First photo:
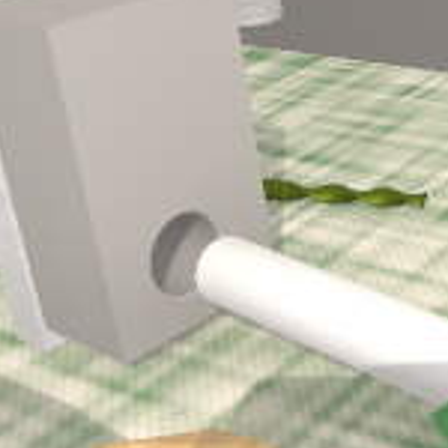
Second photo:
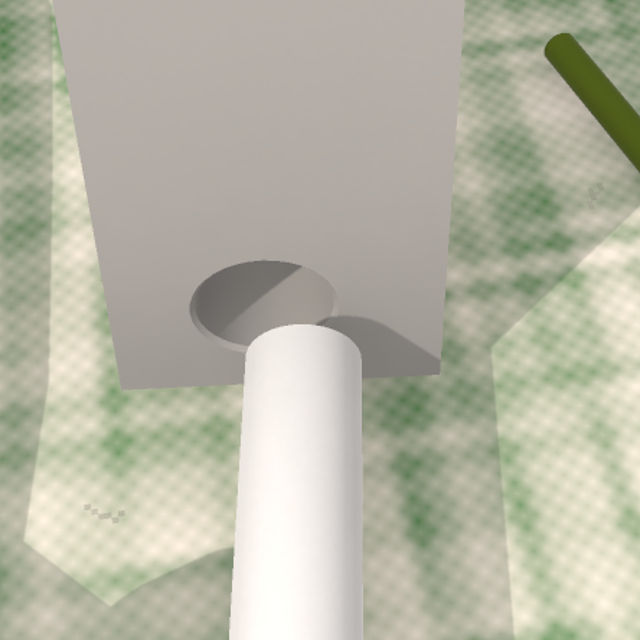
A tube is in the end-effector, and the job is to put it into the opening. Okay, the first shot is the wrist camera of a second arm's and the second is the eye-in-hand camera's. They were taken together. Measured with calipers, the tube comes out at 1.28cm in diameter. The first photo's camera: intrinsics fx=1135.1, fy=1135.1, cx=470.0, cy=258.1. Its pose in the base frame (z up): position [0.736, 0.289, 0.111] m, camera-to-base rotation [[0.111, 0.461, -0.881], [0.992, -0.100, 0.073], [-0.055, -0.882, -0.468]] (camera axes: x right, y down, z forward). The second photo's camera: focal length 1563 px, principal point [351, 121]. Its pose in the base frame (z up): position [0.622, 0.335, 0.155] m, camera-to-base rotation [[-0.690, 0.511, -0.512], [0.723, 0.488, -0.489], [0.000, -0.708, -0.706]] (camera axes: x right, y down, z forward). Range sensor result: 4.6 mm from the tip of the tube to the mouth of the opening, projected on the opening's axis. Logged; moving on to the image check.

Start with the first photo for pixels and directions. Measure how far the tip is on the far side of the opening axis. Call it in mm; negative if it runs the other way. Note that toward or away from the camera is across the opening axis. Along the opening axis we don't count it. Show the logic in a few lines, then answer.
The first photo: tip at [224, 269], opening at [187, 255]
The second photo: tip at [303, 360], opening at [264, 308]
Let g be the gap along the axis, d the offset away from the first photo's camera, and s the offset downward in the first photo
s ≈ 0.1 mm
In the first photo it looks 7.1 mm out along the axis: 0.69 g + 0.73 d = 7.1
In the second photo it looks 4.1 mm across the axis (right is positive): 0.79 d - 0.62 s = 4.1
Solving: g = 4.7 mm, d = 5.3 mm
So: 5.3
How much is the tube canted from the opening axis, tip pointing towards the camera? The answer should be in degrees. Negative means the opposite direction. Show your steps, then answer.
Tip at [224, 269]
50 mm back along its center line: [429, 355]
If it were straight, that would be at [441, 348]
The difference has a component of 8.1 px towards the camera
At about 3.51 px/mm, that's 8.1 / 3.51 = 2.3 mm
Its tail end leans asin(2.3 / 50) = 3° that way, so its tip points away from the camera
So: -3
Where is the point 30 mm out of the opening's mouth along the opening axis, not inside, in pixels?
[308, 298]
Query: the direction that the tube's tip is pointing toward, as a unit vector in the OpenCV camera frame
[-0.77, -0.26, 0.59]
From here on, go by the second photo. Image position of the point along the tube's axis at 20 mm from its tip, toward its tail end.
[299, 521]
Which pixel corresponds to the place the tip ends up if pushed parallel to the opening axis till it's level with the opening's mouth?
[302, 326]
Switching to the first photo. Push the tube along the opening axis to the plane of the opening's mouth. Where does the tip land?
[207, 263]
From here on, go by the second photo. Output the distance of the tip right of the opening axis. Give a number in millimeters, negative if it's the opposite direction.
4.1
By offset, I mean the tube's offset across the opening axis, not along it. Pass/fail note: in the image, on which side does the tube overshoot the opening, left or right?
Right
